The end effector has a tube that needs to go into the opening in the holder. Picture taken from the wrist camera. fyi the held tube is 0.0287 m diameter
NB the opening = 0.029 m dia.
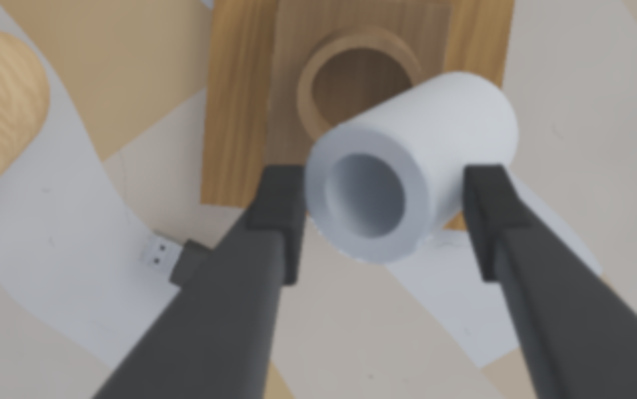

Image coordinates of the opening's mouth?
(361, 98)

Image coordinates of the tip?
(461, 130)

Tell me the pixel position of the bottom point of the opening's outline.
(361, 149)

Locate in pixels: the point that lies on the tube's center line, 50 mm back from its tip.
(373, 190)

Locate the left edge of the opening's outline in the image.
(309, 99)

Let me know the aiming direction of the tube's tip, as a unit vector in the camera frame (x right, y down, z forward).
[0.44, -0.30, 0.85]

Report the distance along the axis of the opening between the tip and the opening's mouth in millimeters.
Hard to tell from nearly end-on: about 26 to 53 mm. A look from the side would settle it.

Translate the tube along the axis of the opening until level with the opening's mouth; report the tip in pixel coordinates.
(448, 99)

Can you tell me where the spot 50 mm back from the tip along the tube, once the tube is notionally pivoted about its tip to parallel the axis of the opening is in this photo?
(489, 200)

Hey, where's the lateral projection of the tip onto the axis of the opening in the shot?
(362, 130)

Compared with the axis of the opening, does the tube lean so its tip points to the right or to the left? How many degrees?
Right, 26 deg

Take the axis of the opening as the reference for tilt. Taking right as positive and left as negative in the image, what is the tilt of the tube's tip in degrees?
26°
